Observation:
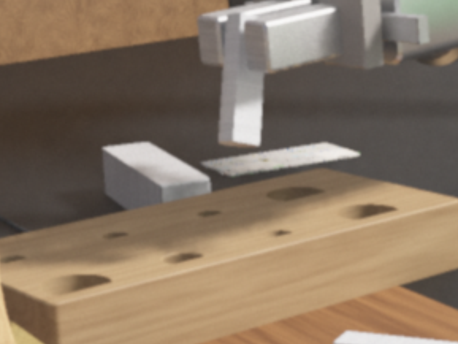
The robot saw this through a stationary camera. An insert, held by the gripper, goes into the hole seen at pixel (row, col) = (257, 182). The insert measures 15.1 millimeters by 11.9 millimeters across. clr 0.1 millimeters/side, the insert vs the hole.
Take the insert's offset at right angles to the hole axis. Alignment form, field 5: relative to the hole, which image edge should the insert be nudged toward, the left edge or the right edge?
Left edge
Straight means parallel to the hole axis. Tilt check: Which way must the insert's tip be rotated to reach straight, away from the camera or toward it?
The tip must be rotated 19° away from the camera.
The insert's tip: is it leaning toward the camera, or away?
toward
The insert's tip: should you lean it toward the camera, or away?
away
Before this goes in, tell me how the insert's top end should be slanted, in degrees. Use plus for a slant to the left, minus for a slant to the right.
+7°
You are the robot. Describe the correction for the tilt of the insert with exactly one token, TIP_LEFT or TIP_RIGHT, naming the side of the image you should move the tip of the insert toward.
TIP_RIGHT
